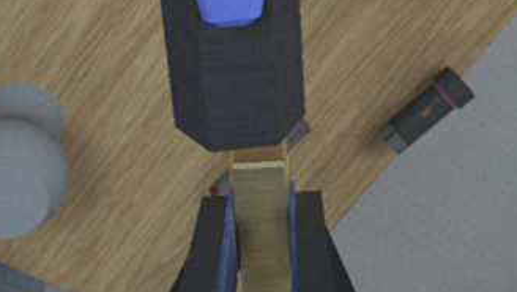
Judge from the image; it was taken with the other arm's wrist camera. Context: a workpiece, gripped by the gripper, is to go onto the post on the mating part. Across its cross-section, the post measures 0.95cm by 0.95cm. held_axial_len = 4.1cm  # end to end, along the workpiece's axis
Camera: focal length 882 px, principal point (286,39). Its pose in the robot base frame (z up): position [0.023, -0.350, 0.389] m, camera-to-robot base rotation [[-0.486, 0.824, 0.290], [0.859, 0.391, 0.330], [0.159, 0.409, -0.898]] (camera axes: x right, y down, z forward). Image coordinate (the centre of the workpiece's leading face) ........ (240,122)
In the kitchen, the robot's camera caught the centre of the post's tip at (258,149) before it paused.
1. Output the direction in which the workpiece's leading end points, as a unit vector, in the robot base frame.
[0.84, 0.53, 0.04]

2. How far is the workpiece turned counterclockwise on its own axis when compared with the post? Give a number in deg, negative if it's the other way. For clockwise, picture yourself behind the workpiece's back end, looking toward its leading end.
+6

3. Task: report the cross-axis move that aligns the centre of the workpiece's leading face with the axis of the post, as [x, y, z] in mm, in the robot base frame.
[-1.4, 2.2, -0.8]

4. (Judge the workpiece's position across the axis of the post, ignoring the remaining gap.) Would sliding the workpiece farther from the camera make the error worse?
No

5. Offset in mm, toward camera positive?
1 mm

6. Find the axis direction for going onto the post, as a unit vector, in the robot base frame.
[0.84, 0.53, 0.04]

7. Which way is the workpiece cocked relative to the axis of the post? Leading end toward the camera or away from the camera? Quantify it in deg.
0°

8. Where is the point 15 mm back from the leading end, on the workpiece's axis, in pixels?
(233,38)

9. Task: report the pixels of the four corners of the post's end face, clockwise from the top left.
(234,139), (282,136), (282,161), (232,163)

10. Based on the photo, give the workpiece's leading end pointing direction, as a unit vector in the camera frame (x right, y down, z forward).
[0.05, 0.92, 0.39]

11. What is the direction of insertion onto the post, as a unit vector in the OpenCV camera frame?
[0.05, 0.92, 0.39]

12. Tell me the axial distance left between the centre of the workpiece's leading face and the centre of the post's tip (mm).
6 mm

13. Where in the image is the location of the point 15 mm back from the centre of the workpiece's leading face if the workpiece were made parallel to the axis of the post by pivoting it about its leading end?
(233,38)

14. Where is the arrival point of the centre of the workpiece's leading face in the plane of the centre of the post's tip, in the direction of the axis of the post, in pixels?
(243,154)

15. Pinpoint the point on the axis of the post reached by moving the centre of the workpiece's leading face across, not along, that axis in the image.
(255,117)
